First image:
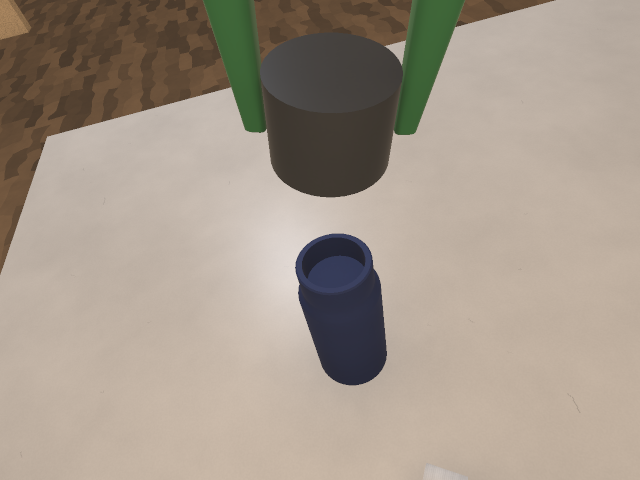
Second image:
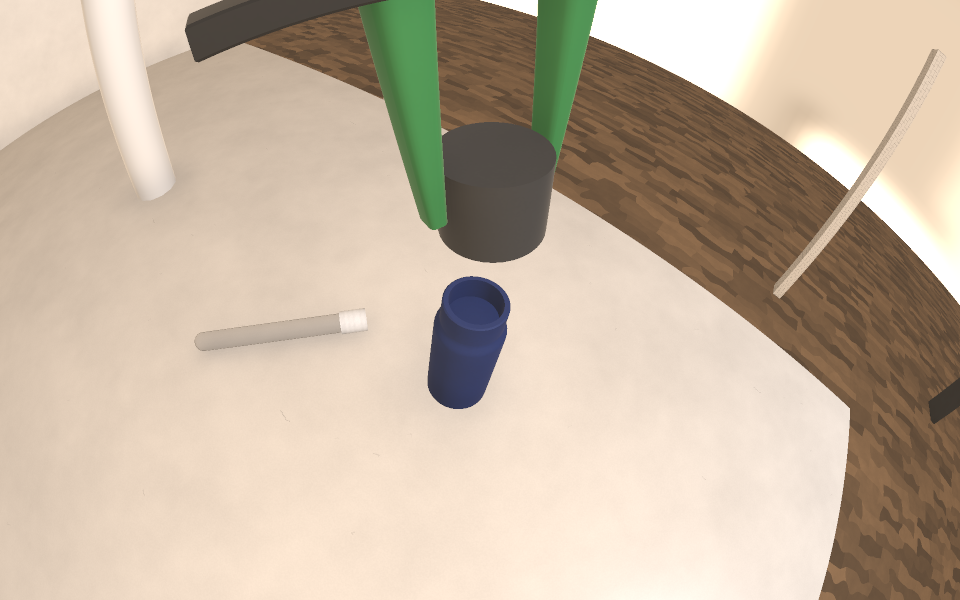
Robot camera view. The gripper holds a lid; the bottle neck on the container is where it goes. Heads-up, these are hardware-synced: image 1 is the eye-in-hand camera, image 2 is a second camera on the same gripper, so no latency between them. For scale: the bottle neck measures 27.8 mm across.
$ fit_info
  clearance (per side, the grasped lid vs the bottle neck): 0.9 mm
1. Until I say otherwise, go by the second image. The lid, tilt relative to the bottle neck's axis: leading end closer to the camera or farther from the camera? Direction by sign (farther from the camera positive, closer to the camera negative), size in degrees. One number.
3.7
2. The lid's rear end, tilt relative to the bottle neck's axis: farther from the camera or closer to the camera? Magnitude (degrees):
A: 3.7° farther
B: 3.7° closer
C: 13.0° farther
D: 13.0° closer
B
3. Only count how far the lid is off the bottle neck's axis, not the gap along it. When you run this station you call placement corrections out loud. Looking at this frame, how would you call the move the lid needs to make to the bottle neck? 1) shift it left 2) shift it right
2
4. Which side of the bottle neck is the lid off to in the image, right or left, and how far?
Left, 1.3 mm
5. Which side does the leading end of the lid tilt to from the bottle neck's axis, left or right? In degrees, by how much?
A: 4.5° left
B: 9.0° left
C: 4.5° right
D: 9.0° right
D
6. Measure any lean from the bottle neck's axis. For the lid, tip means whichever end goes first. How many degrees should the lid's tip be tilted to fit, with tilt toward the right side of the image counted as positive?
-9.0°
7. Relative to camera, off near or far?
Near
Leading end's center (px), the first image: (329, 154)
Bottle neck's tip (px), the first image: (333, 261)
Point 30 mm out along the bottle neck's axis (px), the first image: (320, 200)
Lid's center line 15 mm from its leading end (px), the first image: (330, 109)
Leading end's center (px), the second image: (492, 223)
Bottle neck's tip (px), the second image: (476, 301)
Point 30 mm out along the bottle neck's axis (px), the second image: (490, 247)
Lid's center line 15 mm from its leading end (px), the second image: (492, 184)
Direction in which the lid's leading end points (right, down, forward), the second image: [0.00, 0.60, 0.80]
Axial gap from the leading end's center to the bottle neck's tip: 44.8 mm
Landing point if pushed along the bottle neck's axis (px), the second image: (471, 311)
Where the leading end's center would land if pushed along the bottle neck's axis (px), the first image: (346, 254)
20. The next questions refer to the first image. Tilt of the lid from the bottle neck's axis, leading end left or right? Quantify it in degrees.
8.2° left
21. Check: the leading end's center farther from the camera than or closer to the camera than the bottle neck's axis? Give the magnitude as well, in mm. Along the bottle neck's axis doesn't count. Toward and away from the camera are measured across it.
2.2 mm farther
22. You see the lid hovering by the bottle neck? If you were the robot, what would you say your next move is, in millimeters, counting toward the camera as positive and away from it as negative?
+2.2 mm
